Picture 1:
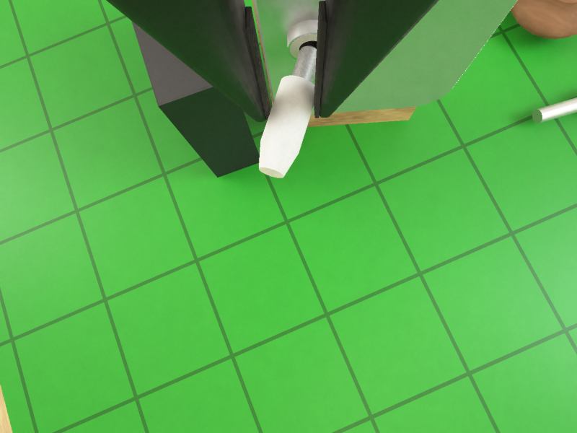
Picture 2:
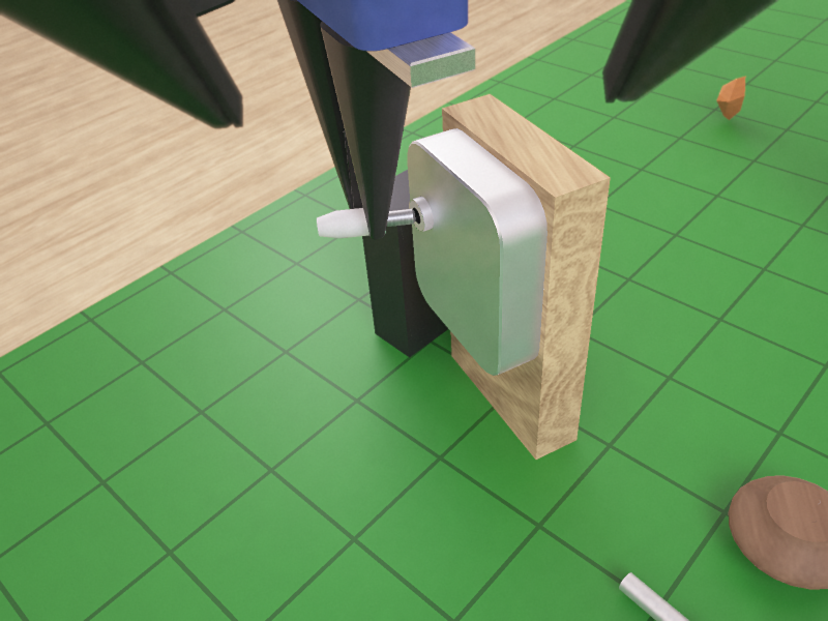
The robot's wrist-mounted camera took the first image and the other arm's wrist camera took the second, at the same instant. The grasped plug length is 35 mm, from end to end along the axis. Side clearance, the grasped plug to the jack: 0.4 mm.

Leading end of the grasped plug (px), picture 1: (311, 50)
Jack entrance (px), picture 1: (310, 48)
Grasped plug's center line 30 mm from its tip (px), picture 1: (277, 154)
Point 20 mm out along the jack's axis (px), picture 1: (315, 118)
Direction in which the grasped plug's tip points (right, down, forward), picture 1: [0.29, -0.94, 0.17]
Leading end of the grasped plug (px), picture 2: (414, 216)
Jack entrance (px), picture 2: (416, 215)
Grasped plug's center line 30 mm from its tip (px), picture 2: (331, 225)
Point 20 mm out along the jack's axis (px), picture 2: (366, 233)
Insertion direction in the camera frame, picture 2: [0.89, -0.34, 0.31]
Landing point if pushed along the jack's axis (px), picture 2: (416, 215)
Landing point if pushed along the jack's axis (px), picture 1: (310, 47)

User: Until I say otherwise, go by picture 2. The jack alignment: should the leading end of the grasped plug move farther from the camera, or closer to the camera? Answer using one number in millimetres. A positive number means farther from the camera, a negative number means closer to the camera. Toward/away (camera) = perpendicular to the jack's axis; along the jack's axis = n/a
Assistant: 0.1

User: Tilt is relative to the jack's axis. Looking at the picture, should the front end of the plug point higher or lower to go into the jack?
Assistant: higher

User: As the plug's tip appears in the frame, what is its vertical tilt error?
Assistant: Tip tilted down

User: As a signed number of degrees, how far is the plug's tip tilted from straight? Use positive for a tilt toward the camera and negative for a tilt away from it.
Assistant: +15.8°

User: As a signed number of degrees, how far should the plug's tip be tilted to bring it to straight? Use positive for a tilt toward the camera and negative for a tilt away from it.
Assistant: -15.8°
